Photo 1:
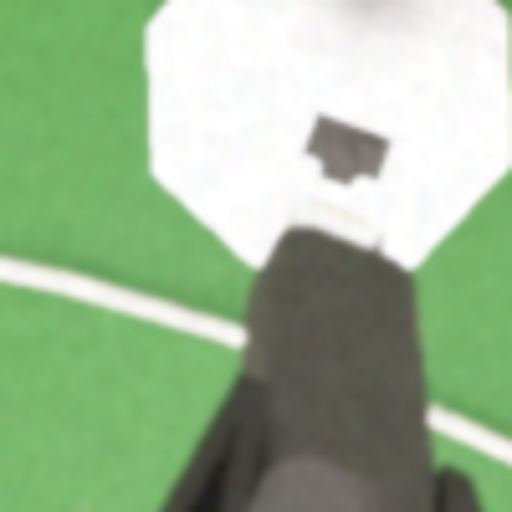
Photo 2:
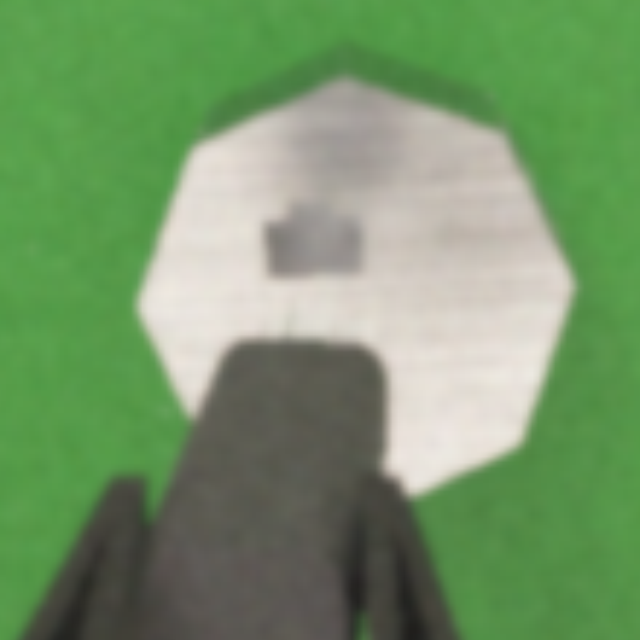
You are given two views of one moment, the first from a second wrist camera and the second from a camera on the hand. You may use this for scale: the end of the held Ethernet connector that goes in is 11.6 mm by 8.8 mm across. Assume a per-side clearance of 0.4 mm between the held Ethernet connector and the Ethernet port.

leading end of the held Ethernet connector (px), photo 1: (330, 226)
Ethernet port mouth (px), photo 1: (348, 146)
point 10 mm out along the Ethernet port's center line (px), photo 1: (345, 174)
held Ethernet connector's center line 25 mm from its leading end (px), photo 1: (331, 341)
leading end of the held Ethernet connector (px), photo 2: (317, 349)
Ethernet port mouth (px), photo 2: (313, 247)
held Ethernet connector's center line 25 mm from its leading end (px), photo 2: (289, 452)
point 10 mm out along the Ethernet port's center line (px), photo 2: (310, 280)
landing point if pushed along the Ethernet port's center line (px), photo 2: (325, 248)
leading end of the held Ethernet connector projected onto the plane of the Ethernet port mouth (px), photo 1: (338, 142)

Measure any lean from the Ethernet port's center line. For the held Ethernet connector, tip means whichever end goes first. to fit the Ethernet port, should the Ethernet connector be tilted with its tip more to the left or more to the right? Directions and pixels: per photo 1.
right

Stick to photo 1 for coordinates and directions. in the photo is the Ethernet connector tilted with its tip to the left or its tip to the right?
left

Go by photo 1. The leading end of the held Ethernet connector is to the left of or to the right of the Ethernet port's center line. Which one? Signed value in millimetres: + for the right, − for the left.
-1

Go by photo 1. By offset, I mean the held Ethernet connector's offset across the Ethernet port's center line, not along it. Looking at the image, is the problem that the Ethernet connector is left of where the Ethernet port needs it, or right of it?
It's left of it.

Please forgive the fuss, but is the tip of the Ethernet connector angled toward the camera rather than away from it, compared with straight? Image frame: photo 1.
Yes

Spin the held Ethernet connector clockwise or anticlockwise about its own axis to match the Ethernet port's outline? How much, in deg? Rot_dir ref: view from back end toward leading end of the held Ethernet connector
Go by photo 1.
3° anticlockwise

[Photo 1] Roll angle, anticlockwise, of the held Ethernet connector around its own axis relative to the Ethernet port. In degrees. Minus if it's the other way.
-3
